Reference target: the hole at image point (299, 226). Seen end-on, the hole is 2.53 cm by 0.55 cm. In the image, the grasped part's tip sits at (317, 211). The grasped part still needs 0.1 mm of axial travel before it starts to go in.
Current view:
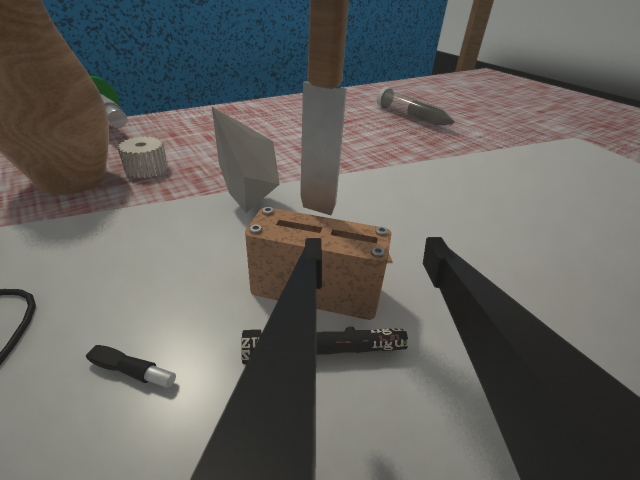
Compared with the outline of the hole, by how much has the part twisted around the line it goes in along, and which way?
Clockwise, 11°.
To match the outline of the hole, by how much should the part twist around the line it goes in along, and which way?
Anticlockwise, 11°.
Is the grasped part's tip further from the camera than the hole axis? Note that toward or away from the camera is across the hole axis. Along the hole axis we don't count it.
yes
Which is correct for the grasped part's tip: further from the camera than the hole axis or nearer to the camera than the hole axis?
further
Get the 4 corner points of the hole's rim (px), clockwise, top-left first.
(278, 219), (322, 227), (320, 233), (275, 225)
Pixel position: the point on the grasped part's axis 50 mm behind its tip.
(322, 127)
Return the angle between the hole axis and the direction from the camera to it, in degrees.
55°
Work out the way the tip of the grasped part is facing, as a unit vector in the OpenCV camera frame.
[-0.06, 0.79, 0.61]
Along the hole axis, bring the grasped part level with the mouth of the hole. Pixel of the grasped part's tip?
(317, 211)
